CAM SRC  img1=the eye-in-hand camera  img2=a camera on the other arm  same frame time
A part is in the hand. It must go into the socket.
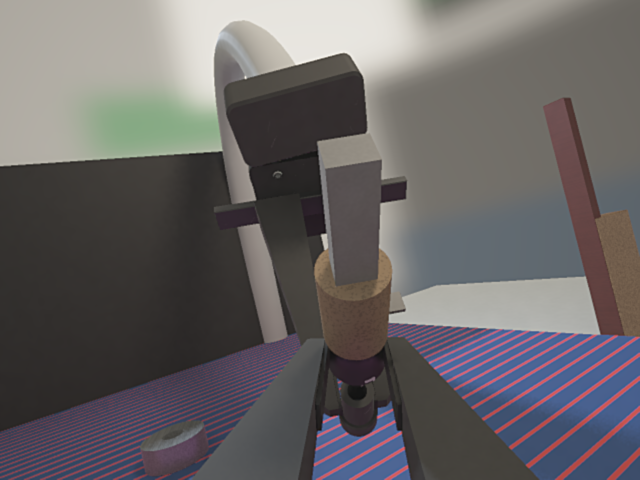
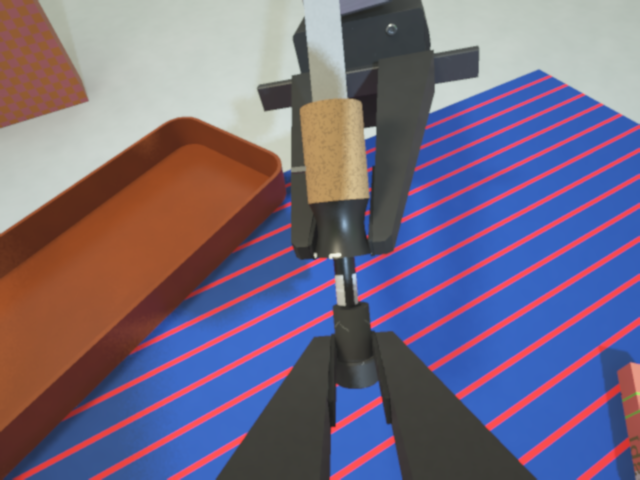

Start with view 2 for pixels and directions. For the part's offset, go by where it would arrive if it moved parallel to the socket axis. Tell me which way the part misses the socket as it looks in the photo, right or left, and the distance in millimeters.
Left, 1 millimeter
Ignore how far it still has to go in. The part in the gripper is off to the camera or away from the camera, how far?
To the camera, 3 mm.
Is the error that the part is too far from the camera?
No
